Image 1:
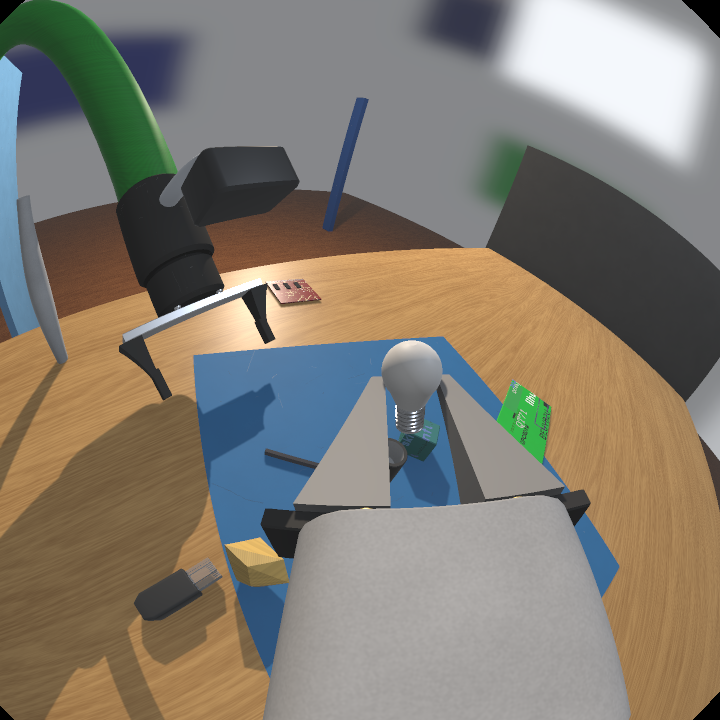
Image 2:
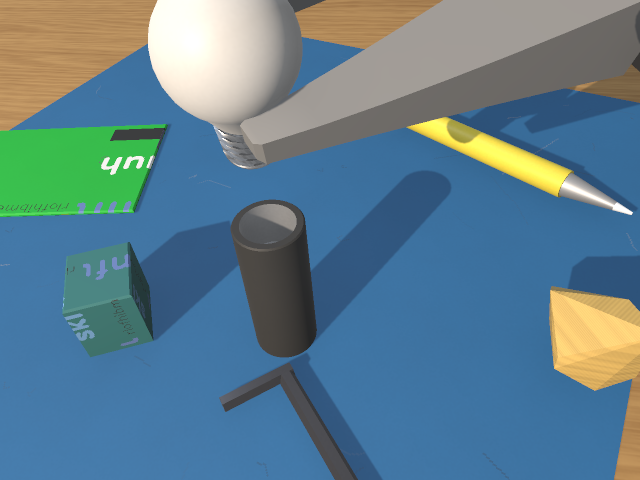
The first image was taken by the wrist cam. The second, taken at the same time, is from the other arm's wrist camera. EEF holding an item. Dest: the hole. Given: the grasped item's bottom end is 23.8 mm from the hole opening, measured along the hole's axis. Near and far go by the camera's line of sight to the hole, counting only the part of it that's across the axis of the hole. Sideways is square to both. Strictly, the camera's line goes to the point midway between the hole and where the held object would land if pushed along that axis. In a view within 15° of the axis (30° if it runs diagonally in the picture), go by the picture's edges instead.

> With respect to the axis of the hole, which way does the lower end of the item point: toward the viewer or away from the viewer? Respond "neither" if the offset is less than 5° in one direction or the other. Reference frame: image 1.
neither
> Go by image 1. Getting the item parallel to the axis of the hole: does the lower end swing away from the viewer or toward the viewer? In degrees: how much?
1° away
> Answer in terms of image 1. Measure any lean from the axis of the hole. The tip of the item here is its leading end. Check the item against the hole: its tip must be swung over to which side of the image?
Left
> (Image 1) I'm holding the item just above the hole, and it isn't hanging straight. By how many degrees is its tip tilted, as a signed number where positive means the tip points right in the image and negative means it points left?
22°
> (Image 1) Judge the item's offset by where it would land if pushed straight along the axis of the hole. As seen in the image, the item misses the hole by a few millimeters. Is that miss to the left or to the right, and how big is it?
To the right, 0.7 mm
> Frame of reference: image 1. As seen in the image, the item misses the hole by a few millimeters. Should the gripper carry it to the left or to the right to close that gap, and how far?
To the left, 0.7 mm
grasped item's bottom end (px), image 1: (409,425)
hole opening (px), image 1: (391,451)
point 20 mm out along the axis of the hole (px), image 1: (405,429)
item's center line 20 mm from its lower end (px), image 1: (411,390)
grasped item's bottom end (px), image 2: (253,144)
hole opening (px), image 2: (267,223)
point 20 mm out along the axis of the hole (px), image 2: (256,159)
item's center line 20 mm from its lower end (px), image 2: (237,85)
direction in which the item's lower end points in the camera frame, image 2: [0.04, 0.39, 0.92]
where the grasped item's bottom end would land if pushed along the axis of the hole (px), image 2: (266,221)
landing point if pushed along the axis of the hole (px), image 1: (392,452)
